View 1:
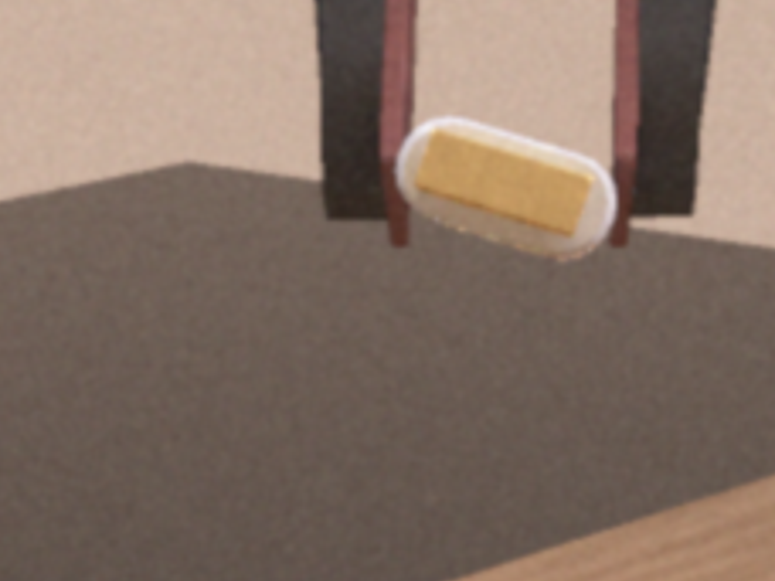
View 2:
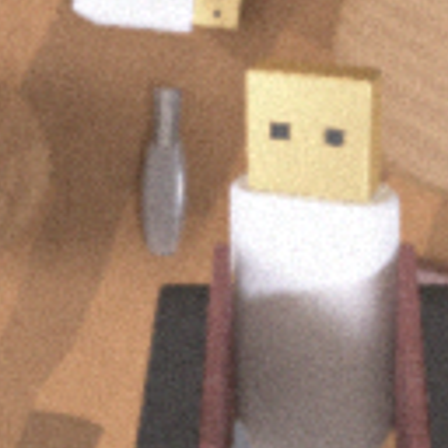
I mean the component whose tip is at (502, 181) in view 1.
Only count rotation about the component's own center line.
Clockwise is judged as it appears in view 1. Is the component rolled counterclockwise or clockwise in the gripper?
clockwise
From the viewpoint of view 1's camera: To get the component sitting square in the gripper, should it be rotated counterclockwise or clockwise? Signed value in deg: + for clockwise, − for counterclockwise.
-18
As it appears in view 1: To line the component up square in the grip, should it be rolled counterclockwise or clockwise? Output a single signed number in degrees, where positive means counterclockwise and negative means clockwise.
+18
